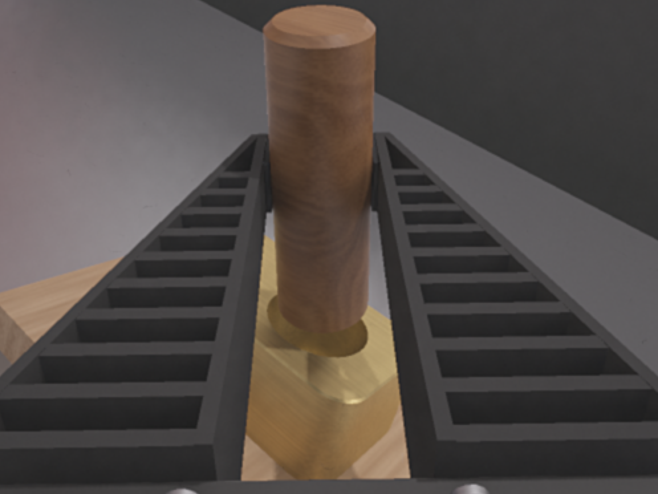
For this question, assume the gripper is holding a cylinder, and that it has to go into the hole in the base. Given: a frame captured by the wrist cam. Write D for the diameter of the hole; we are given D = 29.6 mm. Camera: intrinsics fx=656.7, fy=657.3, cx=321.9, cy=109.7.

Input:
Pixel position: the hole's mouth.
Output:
[318, 321]

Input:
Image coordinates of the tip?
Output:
[323, 304]

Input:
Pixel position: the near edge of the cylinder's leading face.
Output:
[316, 332]

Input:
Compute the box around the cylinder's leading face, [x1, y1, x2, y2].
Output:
[285, 279, 360, 333]

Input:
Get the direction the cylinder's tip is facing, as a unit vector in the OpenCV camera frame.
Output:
[0.01, 0.90, 0.44]

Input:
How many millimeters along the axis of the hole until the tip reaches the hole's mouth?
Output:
6.3 mm

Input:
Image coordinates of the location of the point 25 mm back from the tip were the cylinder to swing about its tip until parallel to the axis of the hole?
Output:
[349, 225]

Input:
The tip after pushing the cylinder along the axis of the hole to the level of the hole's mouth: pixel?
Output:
[316, 323]

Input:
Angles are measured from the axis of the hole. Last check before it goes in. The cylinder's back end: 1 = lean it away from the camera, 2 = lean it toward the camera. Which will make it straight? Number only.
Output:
1

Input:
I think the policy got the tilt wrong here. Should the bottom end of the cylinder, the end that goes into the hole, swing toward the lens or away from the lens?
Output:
toward

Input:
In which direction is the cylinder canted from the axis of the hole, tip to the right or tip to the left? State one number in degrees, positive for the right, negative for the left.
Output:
+14.7

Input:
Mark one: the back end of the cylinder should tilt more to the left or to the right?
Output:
right

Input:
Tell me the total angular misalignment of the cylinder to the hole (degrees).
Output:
19.6
